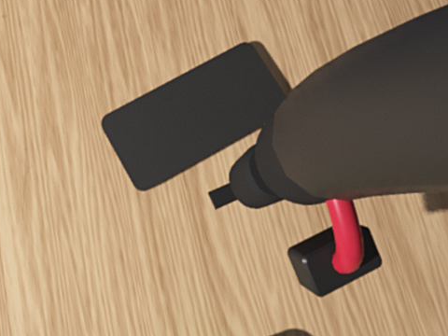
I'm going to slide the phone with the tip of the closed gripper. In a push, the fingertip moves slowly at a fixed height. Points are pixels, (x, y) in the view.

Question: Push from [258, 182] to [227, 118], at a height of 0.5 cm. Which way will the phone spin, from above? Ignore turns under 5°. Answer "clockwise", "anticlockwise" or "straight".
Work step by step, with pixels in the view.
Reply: In the view, it goes mostly up.
The center of mass is at [195, 114].
The push's line passes right of the center of mass.
Pushing up, right of the center of mass, turns it counterclockwise.
Answer: anticlockwise
